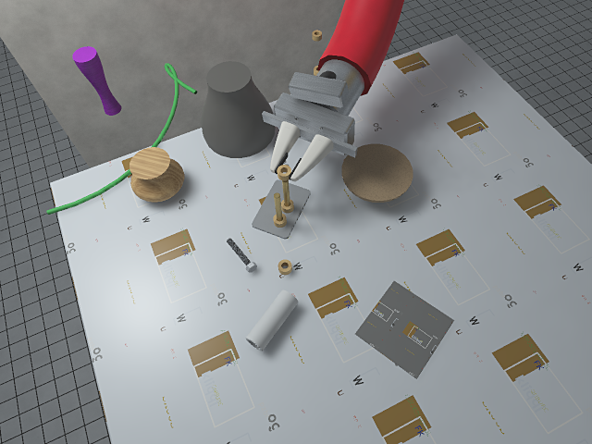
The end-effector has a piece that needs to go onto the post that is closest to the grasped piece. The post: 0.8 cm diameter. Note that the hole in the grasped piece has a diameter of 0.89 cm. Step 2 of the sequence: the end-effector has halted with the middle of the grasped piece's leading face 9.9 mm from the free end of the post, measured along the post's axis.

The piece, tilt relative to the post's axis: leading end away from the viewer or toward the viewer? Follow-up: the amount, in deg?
Hard to tell from this view: somewhere between 10° toward and 20° away. I'd look again from closer, or from another side.
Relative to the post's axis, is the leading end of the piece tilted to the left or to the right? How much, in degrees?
Hard to tell from this view: probably between 11° left and 18° right. I'd look again from closer, or from another side.
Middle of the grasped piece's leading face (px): (284, 175)
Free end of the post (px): (285, 180)
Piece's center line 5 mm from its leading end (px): (284, 172)
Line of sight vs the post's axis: 36°
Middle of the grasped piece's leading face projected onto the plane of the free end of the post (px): (285, 180)
